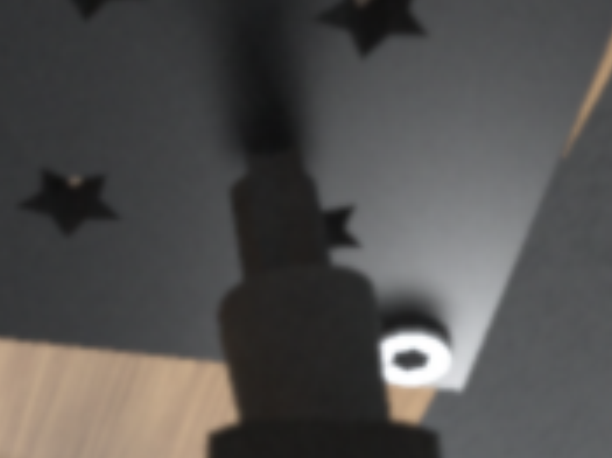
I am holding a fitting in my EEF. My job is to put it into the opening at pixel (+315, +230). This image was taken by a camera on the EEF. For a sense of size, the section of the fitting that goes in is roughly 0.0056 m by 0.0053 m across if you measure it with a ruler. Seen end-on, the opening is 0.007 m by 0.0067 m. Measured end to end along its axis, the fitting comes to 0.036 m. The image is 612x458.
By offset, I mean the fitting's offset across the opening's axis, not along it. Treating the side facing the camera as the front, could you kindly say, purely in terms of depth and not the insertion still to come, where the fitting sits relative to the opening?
In front of it
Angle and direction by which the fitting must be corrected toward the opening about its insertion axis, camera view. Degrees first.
10° clockwise
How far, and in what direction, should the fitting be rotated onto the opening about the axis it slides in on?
10 degrees clockwise
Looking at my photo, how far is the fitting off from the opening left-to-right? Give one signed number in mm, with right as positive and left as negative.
-2.8 mm
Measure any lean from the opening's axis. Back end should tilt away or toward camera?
toward
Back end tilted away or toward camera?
away
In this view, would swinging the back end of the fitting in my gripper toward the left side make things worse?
No
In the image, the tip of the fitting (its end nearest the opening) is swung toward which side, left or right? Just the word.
left
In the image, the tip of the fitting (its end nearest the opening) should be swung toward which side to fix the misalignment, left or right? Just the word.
right
